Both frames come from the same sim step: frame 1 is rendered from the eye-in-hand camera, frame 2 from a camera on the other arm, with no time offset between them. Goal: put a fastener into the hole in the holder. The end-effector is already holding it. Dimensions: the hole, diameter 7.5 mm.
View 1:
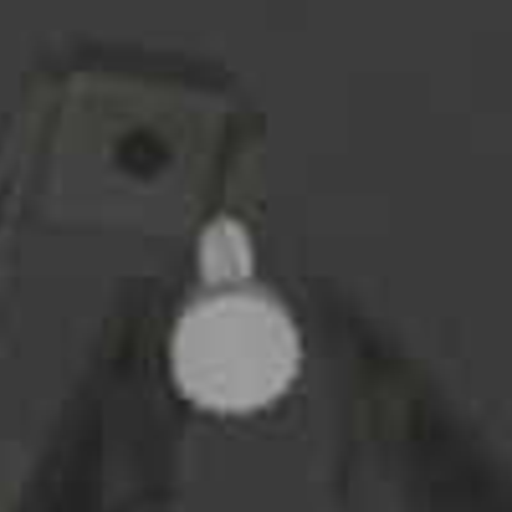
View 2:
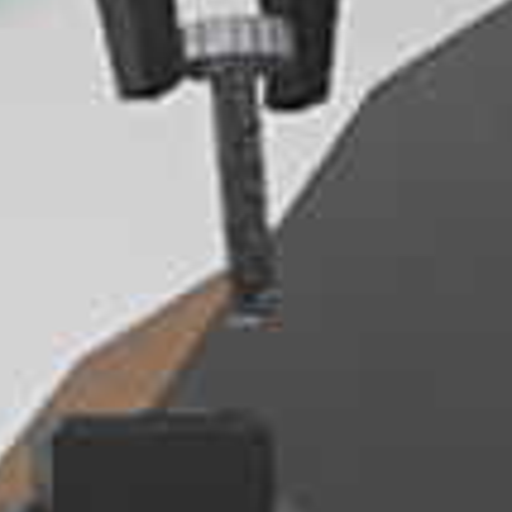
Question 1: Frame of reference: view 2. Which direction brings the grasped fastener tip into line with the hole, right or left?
left
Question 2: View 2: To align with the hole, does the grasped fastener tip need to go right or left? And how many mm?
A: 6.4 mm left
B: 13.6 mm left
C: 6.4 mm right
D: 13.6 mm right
B
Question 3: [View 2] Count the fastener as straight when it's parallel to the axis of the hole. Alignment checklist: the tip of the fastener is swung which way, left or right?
right
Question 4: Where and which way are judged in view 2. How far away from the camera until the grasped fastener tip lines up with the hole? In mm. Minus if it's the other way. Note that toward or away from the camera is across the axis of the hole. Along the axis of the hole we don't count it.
+3.7
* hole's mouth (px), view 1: (141, 154)
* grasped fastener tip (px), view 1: (223, 240)
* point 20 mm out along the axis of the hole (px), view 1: (143, 202)
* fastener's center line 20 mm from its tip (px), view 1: (229, 301)
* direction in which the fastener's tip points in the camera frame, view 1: [0.05, -0.45, 0.89]
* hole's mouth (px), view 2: (137, 411)
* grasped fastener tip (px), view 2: (253, 324)
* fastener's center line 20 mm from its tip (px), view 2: (239, 150)
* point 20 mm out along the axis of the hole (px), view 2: (130, 241)
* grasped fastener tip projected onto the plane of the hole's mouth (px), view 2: (255, 409)
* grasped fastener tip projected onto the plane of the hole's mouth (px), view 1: (219, 215)
